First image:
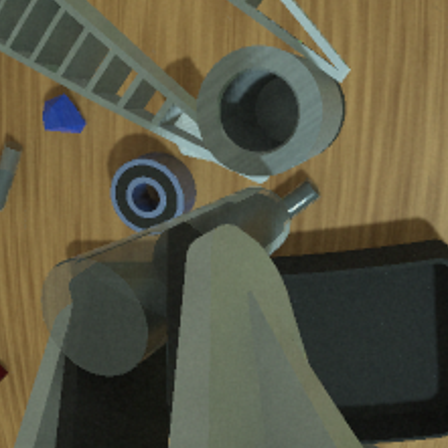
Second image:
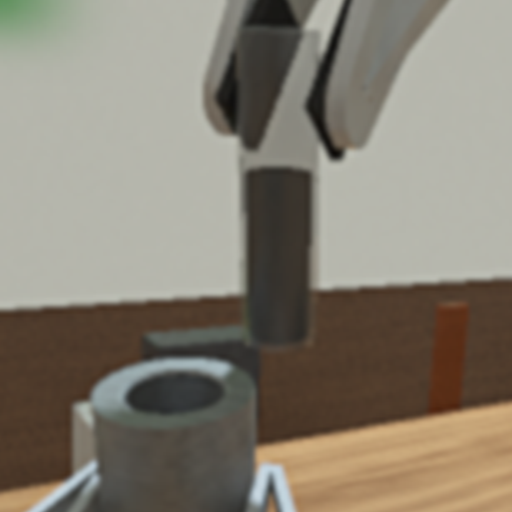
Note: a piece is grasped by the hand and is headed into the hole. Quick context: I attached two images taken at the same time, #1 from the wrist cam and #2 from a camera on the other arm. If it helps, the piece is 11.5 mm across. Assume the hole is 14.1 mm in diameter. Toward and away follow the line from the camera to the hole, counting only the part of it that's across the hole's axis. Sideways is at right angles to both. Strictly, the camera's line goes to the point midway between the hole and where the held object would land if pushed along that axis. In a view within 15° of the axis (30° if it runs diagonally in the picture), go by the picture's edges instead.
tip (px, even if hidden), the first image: [258, 219]
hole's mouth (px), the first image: [256, 111]
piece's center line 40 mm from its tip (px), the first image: [127, 298]
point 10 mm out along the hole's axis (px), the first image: [236, 112]
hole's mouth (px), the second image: [175, 390]
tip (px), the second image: [279, 338]
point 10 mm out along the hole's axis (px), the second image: [171, 325]
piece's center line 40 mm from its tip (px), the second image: [278, 74]
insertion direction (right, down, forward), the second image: [-0.04, 0.95, 0.32]
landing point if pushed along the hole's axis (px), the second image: [279, 359]
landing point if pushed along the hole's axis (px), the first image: [264, 215]

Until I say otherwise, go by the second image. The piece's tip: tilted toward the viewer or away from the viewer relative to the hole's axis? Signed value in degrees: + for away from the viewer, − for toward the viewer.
+1

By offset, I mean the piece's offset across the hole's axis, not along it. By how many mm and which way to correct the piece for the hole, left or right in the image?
15.3 mm left

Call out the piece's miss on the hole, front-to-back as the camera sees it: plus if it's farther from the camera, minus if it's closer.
+9.3 mm

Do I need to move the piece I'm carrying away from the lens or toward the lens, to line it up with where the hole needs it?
I need to move it toward the lens.
